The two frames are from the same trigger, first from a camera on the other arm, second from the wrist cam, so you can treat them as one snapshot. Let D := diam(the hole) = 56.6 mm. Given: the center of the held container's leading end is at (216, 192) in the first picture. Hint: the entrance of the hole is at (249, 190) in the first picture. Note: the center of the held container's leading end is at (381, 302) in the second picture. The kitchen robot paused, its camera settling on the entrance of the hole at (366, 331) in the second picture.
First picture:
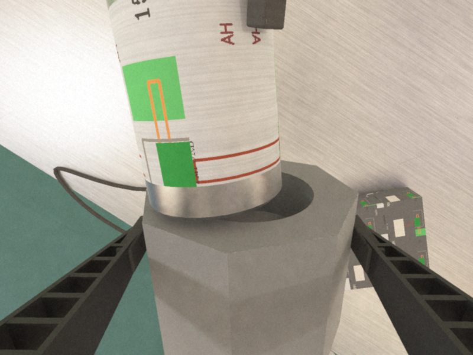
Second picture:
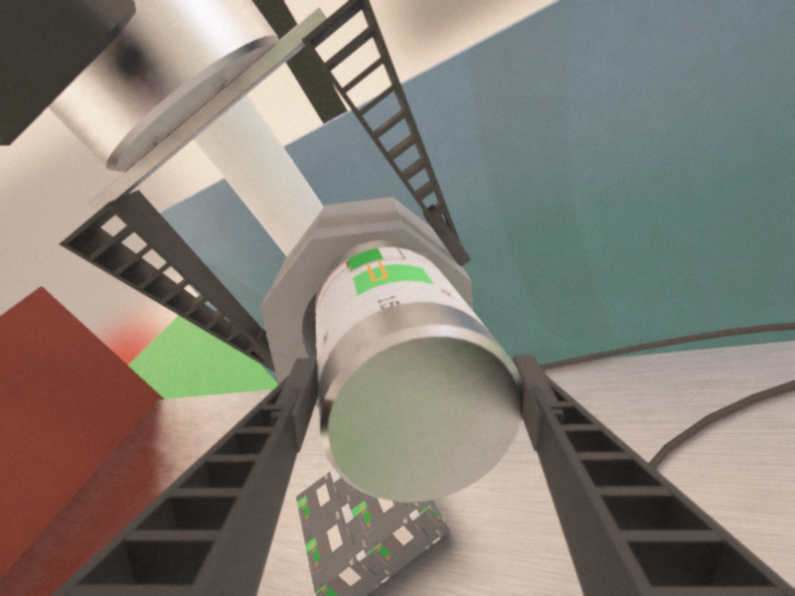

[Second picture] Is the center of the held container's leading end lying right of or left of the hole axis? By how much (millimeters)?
7 mm right

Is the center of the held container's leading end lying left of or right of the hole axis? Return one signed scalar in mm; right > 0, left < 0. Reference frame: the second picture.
7

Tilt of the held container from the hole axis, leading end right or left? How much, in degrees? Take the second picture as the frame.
6° left

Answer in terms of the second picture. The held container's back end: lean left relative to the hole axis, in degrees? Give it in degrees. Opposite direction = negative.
-6

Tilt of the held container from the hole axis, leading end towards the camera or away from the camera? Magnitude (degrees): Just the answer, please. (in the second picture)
0°

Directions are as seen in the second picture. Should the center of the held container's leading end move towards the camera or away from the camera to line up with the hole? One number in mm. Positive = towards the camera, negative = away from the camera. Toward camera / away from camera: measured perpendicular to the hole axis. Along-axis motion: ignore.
-15

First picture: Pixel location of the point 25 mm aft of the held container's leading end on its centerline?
(208, 134)

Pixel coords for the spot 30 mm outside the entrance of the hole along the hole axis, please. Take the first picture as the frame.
(249, 124)

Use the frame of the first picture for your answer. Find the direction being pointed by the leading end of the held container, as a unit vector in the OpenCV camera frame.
[0.11, 0.95, 0.31]

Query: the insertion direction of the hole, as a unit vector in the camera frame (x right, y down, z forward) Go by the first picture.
[0.03, 0.93, 0.37]

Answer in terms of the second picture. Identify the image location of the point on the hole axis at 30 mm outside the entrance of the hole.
(367, 365)

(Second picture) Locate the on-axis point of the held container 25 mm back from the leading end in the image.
(390, 326)

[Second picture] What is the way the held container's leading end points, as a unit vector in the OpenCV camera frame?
[-0.17, -0.36, 0.92]

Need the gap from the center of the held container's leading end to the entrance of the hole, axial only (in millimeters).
3

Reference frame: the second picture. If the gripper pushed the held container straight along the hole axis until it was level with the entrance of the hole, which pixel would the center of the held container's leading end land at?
(380, 299)

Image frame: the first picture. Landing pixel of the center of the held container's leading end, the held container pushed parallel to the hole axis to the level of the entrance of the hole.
(217, 198)
